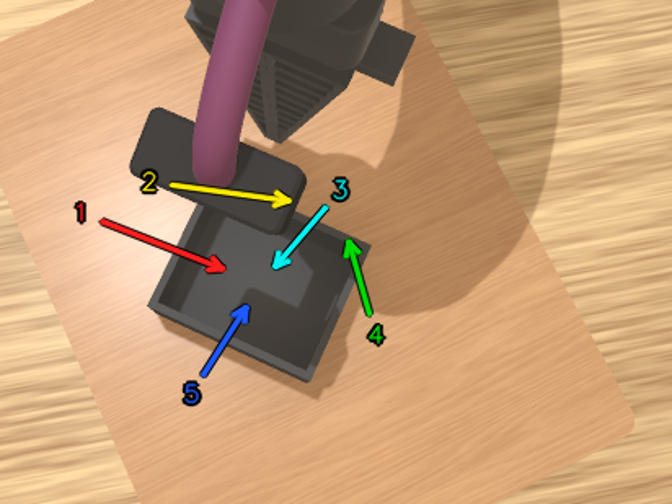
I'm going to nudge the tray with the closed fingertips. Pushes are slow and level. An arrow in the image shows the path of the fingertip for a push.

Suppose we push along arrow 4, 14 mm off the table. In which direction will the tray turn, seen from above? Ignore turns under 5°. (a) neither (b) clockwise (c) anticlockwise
c
